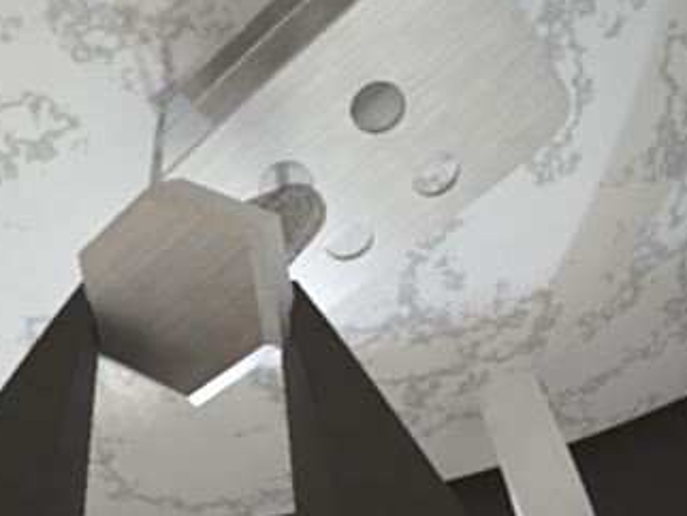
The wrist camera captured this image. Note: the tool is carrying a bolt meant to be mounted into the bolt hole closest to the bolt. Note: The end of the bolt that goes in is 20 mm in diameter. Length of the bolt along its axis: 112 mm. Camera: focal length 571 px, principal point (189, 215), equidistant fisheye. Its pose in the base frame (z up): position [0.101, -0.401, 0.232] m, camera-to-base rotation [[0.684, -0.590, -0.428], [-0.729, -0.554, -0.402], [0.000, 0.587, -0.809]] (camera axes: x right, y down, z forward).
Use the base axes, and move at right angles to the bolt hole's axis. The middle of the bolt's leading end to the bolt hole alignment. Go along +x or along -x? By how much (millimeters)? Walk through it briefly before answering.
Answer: Move right ≈ -1.9 mm, along [0.87, -0.48, 0.00]
Move to the far side ≈ 6.4 mm, along [-0.48, -0.87, 0.00]
x: -1.9 × 0.87 + 6.4 × -0.48 = -4.7 mm
Answer: -x, 4.7 mm

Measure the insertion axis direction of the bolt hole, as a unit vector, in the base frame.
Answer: [0.00, 0.00, -1.00]

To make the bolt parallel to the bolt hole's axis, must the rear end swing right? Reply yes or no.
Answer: Yes

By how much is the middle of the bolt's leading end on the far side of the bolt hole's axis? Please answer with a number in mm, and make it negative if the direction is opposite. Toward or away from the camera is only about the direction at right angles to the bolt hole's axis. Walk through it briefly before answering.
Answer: Tip at (298, 211), bolt hole at (285, 184)
Gap along the axis ≈ 26.9 mm
Pushed straight in, it lands at (287, 169)
Its miss has a component of 14.3 px to the near side
Scale that way ≈ 2.22 px/mm
Offset = 14.3 / 2.22 = 6.4 mm
Answer: -6.4

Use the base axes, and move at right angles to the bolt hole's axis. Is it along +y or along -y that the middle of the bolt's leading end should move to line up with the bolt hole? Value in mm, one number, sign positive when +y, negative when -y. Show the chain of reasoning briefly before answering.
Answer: Move right ≈ -1.9 mm, along [0.87, -0.48, 0.00]
Move to the far side ≈ 6.4 mm, along [-0.48, -0.87, 0.00]
y: -1.9 × -0.48 + 6.4 × -0.87 = -4.7 mm
Answer: -4.7

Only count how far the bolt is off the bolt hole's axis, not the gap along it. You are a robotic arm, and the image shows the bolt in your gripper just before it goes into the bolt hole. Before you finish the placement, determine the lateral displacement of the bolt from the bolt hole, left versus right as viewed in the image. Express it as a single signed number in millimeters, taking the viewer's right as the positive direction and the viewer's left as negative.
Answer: +1.9 mm

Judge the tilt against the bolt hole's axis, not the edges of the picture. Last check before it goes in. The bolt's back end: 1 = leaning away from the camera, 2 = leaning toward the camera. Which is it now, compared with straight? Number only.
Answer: 2

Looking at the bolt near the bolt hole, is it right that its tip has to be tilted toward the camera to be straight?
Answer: Yes

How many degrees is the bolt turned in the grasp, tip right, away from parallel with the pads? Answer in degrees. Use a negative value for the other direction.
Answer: 21

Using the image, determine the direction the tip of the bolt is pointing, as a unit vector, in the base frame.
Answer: [-0.08, -0.56, -0.83]
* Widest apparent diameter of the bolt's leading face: 54 px
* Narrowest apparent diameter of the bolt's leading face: 52 px
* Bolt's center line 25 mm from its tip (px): (283, 221)
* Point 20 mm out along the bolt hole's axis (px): (293, 215)
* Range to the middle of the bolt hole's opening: 21.7 cm
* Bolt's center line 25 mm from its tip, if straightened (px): (310, 260)
